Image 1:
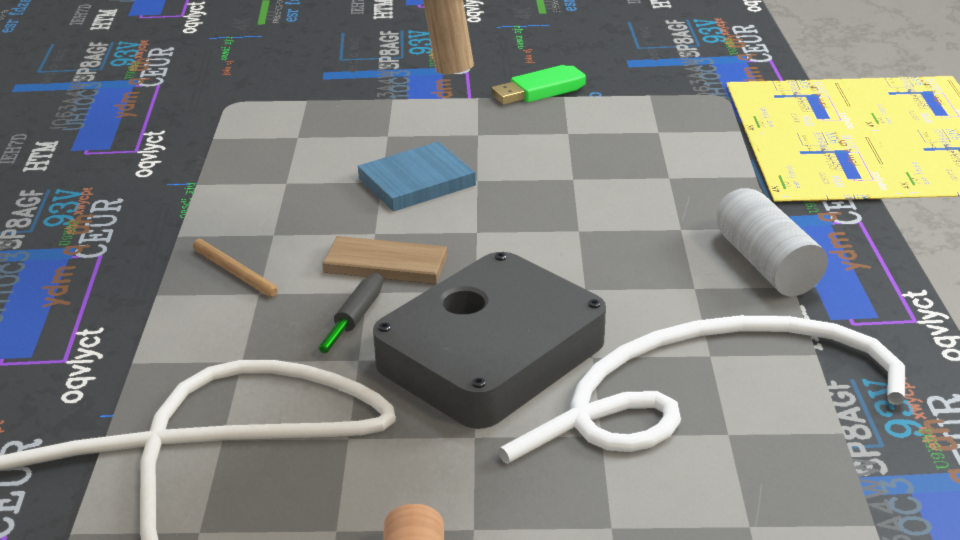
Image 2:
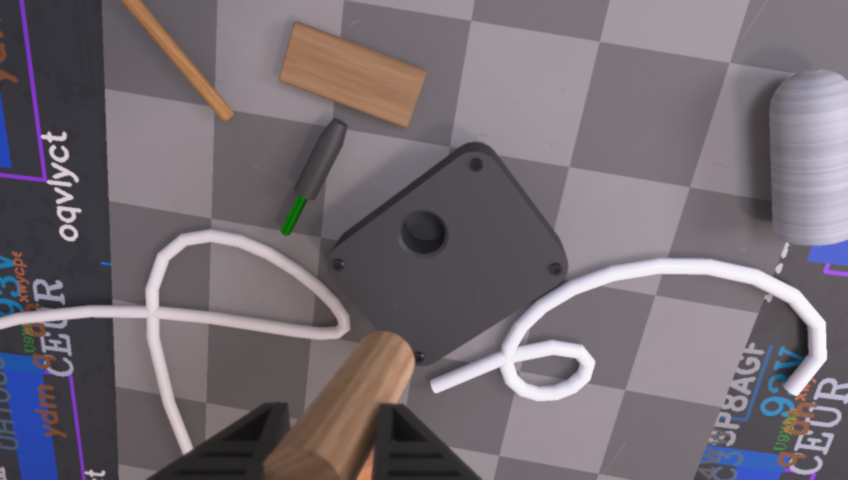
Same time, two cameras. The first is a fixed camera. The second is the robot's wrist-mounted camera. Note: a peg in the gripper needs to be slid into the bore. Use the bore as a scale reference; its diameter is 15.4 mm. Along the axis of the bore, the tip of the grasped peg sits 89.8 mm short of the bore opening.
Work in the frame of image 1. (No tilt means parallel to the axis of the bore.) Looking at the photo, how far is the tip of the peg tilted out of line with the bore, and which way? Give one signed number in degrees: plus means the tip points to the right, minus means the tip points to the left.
8°
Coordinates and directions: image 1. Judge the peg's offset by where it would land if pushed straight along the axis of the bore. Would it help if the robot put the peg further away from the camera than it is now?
No
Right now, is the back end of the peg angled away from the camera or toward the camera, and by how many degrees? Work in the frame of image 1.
Away from the camera, 7 degrees
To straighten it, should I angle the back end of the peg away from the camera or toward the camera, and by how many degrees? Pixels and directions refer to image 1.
Toward the camera, 7 degrees
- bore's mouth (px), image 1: [463, 300]
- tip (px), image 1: [454, 67]
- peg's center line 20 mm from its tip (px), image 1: [444, 8]
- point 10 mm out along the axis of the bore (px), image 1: [463, 277]
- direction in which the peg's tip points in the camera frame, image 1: [0.16, 0.87, 0.46]
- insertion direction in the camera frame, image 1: [0.02, 0.83, 0.56]
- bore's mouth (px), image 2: [422, 234]
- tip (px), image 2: [384, 359]
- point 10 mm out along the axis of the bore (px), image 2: [420, 245]
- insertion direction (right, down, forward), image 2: [0.09, -0.35, 0.93]
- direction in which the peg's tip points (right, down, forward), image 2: [0.20, -0.22, 0.95]
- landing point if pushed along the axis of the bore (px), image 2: [422, 219]
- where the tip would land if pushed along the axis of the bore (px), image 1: [461, 291]
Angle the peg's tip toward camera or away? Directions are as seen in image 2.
toward
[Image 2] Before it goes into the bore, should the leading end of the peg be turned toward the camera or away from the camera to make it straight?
toward
